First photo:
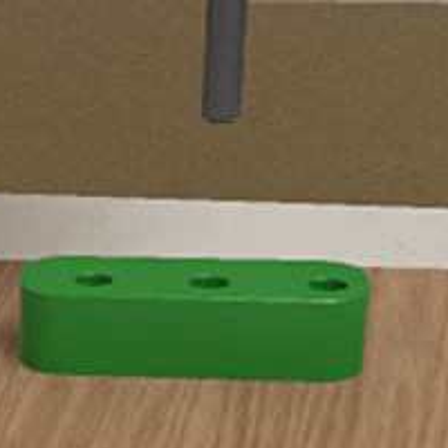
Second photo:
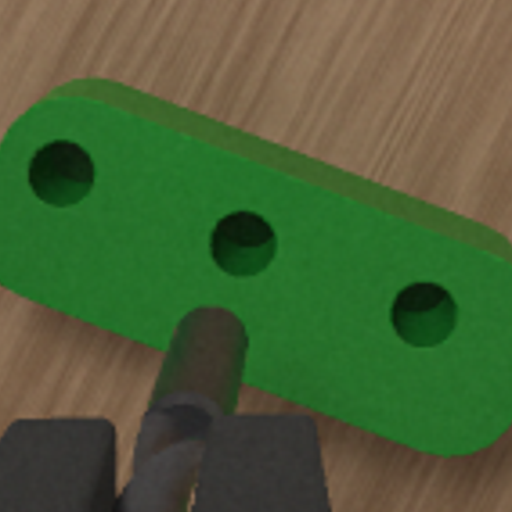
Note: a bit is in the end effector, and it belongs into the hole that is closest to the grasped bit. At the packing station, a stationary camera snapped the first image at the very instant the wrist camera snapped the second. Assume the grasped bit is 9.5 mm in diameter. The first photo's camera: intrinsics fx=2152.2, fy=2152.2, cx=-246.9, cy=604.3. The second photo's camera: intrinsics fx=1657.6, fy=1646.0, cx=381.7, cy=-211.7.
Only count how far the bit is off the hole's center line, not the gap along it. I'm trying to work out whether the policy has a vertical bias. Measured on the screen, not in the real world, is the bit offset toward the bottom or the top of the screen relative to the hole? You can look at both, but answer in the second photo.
Bottom
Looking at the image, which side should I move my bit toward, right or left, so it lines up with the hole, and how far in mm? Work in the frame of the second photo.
Right, 2 mm
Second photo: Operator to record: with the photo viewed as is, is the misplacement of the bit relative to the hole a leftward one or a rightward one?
Leftward
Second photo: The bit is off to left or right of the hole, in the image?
Left
